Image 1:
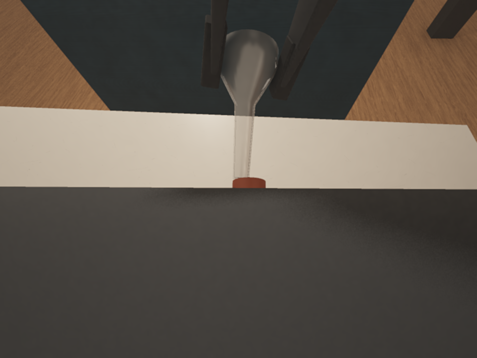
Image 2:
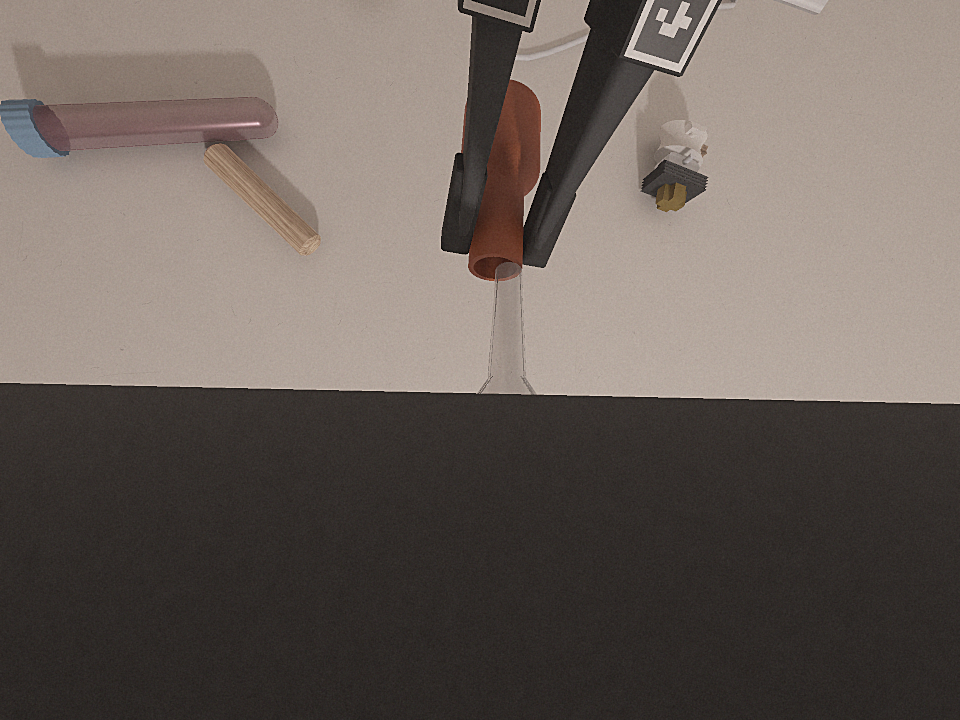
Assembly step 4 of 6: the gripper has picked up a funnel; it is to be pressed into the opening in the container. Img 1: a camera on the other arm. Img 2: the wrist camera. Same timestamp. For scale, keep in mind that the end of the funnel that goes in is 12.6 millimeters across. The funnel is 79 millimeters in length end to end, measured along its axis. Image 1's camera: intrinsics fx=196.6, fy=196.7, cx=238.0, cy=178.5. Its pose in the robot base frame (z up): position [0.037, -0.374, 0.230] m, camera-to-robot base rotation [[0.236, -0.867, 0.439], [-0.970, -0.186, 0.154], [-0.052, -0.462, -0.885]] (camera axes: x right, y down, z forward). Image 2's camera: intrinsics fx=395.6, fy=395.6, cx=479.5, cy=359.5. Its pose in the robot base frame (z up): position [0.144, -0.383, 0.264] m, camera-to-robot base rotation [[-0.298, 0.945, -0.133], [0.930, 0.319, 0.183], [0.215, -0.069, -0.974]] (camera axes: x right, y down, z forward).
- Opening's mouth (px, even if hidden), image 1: [249, 181]
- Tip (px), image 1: [240, 179]
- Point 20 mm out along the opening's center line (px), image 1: [249, 151]
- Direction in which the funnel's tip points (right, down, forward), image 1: [-0.06, 1.00, -0.04]
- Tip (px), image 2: [508, 271]
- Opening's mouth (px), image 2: [495, 268]
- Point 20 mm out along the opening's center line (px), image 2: [492, 317]
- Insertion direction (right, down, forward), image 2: [0.05, -0.96, 0.28]
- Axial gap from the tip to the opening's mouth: 1 mm
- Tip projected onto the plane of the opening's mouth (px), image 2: [509, 268]
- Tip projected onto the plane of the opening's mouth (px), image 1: [240, 181]
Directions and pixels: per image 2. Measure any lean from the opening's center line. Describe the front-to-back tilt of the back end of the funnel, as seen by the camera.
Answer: Leaning toward the camera
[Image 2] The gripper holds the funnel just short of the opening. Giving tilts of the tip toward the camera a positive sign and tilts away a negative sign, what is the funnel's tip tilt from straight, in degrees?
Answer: -14°
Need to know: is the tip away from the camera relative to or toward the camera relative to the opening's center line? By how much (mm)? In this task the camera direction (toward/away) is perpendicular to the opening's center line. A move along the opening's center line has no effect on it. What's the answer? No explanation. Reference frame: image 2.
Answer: 0 mm
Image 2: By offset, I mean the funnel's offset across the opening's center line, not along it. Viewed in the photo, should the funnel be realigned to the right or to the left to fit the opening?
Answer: Left
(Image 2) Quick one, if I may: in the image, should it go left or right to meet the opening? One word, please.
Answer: left
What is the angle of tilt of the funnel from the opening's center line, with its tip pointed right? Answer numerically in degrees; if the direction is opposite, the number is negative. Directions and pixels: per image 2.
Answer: -1
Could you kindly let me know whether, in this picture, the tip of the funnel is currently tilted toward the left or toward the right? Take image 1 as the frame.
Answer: The tip is tilted toward the left.
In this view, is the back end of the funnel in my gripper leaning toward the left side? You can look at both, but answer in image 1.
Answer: No
